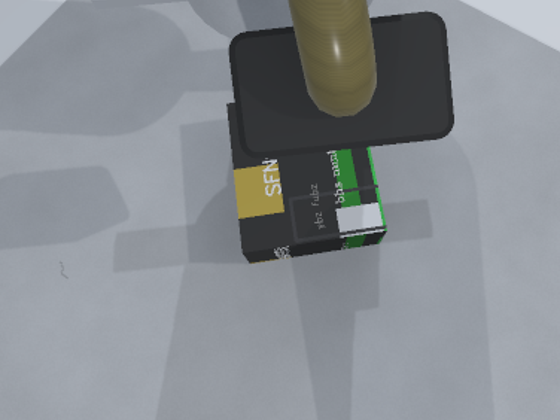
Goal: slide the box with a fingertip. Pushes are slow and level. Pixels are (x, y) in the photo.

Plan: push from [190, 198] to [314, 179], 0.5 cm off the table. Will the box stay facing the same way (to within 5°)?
Yes
